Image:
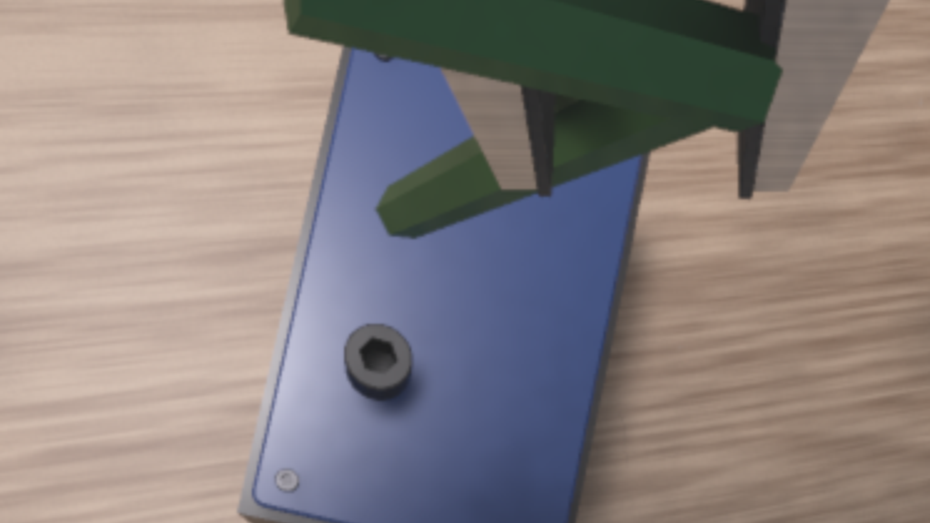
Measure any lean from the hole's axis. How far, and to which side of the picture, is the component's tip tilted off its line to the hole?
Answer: 14° to the left
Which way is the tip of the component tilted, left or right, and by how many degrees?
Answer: Left, 14 degrees
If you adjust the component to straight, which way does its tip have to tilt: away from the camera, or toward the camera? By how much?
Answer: Toward the camera, 14 degrees
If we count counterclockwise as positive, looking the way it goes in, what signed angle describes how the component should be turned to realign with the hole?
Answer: -15°
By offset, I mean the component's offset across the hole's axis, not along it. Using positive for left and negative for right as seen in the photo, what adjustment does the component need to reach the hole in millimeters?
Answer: +2.3 mm
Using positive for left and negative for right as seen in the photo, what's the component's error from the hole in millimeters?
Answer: -2.3 mm
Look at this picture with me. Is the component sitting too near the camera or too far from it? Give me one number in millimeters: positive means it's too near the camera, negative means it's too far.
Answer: -1.5 mm
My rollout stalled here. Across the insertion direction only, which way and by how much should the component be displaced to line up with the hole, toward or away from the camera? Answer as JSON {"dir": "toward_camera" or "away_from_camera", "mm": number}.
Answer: {"dir": "toward_camera", "mm": 1.5}
